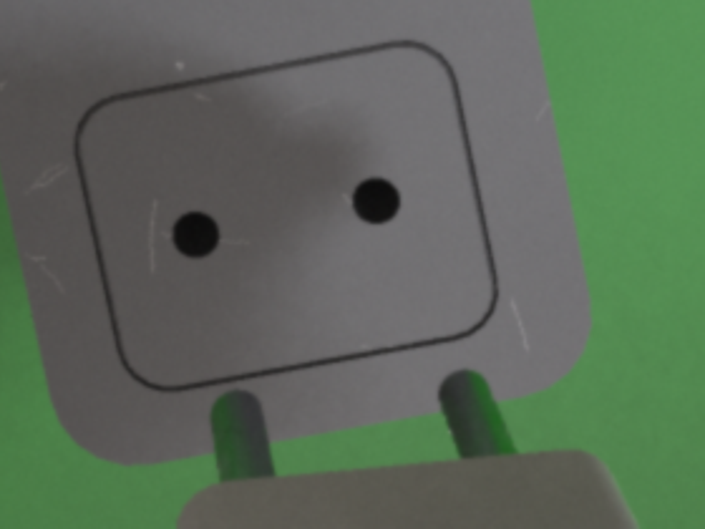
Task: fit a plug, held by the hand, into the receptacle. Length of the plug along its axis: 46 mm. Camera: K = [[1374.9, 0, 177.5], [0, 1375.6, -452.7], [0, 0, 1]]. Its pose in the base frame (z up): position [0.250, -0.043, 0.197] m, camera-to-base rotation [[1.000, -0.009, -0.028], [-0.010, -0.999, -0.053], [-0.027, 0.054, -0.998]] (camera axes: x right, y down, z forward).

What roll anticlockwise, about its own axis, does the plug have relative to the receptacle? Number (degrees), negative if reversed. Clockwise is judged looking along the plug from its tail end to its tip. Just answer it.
-10
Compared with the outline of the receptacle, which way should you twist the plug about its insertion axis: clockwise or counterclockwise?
Twist it counterclockwise.
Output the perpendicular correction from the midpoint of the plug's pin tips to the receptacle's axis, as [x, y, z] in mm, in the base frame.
[-3.9, -0.1, 0.0]
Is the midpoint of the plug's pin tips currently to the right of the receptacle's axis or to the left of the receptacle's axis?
right
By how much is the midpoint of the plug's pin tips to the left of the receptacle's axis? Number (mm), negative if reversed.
-3.8
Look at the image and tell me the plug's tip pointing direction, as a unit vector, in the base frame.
[-0.11, 0.04, -0.99]
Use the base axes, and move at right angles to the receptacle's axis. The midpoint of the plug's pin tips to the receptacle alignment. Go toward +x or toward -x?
-x
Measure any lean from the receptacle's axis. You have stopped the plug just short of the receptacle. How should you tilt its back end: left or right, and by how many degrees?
Left, 6°
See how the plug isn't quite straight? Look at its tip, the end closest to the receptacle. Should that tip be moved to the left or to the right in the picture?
Right
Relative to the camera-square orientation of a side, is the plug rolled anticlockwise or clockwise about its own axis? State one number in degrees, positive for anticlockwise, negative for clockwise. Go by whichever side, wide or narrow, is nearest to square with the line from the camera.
-14
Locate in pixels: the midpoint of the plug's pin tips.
[349, 399]
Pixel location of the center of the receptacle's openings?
[285, 217]
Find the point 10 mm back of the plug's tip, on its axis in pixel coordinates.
[376, 493]
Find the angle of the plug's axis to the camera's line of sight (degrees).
39
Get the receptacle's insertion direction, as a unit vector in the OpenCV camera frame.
[0.03, -0.05, 1.00]
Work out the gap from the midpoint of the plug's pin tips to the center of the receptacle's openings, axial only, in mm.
28.0
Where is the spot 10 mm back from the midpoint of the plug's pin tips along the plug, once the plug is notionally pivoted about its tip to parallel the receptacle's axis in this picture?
[362, 488]
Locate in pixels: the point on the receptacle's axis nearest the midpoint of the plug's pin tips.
[303, 400]
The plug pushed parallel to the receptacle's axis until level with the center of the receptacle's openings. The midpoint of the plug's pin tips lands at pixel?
[323, 217]
